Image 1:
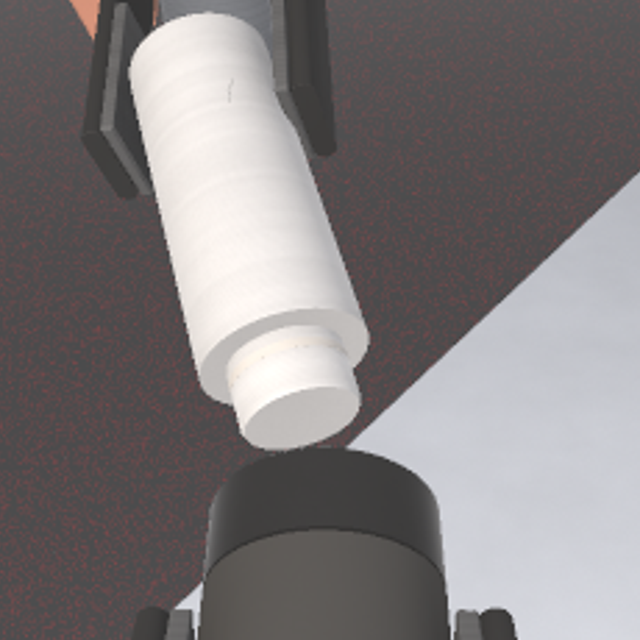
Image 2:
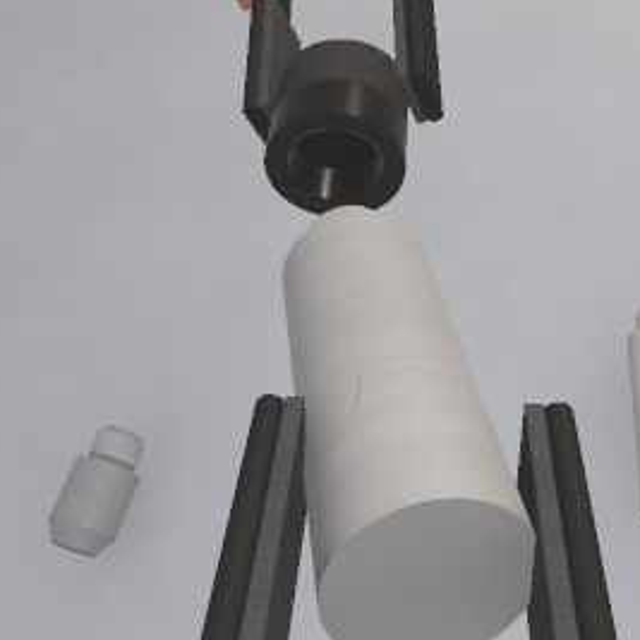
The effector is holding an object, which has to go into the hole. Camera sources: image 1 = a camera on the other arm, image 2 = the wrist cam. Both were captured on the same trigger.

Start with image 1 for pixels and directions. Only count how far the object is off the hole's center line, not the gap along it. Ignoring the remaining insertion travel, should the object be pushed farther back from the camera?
No.
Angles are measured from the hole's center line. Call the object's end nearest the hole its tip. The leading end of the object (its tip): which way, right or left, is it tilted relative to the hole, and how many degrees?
Right, 15.9°
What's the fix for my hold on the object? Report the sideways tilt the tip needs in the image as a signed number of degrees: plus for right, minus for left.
-15.9°
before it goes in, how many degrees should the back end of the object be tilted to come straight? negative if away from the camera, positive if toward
-12.0°
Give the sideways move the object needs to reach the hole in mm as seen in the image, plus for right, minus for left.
+3.1 mm
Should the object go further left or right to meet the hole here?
right
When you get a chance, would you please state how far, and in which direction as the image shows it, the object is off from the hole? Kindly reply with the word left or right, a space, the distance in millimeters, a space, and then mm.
left 3.1 mm
